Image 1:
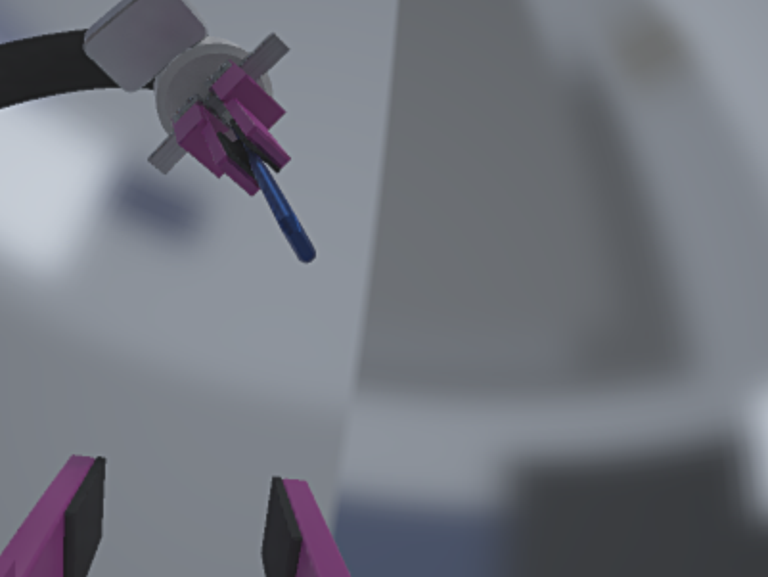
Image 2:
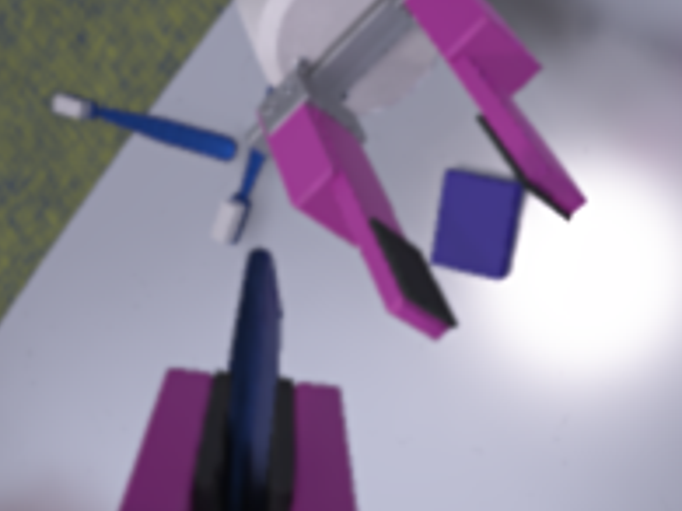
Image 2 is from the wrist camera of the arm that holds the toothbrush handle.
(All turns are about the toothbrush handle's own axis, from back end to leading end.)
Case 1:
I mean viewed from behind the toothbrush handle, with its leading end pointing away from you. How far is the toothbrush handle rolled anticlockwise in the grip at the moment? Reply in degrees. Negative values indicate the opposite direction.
16
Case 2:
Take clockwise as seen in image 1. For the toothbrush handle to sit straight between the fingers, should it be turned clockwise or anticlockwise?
anticlockwise
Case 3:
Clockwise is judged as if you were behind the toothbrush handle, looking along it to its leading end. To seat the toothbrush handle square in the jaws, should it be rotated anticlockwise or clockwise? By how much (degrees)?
clockwise, 16 degrees
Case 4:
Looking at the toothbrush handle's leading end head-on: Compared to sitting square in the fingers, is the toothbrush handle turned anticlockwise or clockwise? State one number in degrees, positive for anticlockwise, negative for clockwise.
-16
